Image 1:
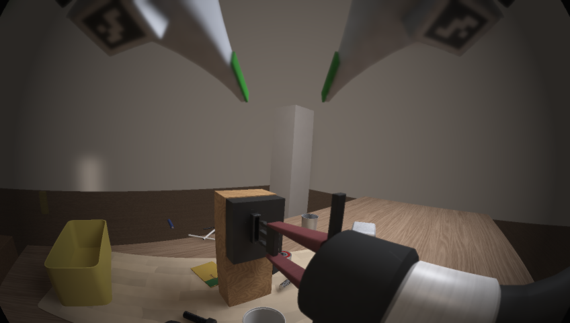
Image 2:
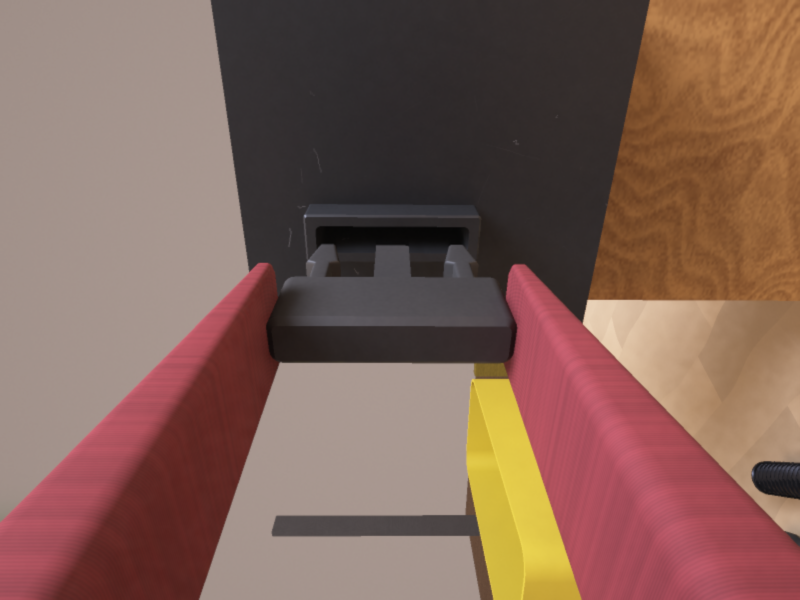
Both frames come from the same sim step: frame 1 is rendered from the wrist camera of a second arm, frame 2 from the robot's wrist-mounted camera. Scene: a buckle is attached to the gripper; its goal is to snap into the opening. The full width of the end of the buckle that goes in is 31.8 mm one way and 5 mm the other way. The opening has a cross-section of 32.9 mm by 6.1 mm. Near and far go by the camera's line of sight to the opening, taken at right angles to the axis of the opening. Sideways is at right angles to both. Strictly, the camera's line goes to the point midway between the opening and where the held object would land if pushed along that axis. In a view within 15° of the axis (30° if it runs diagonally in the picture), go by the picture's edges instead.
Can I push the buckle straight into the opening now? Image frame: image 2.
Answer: Yes. It's lined up and straight, so guide it straight in.

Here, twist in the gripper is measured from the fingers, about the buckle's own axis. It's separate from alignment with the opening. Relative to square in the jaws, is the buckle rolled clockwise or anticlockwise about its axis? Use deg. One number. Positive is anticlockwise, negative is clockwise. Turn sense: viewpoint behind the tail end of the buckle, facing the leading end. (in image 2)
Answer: 0

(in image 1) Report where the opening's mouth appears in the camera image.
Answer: [256, 229]

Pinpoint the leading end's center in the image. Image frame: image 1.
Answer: [260, 232]

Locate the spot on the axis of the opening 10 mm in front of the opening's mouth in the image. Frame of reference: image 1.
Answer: [261, 232]

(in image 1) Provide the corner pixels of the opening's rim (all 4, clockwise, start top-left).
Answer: [255, 217], [259, 216], [258, 241], [254, 241]

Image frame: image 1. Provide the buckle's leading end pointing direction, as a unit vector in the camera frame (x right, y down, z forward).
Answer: [-0.62, -0.07, 0.79]

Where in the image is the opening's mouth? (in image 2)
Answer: [392, 239]

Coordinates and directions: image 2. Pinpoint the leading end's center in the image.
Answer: [392, 256]

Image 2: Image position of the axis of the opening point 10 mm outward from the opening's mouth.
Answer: [392, 258]

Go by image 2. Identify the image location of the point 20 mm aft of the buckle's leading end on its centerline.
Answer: [392, 303]

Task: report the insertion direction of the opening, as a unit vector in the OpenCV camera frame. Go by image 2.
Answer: [-0.01, -0.46, 0.89]

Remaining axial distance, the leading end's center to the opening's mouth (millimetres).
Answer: 9.1 mm

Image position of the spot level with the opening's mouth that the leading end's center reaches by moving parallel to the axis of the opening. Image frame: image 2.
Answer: [392, 239]

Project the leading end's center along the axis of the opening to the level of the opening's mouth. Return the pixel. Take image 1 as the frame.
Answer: [256, 229]
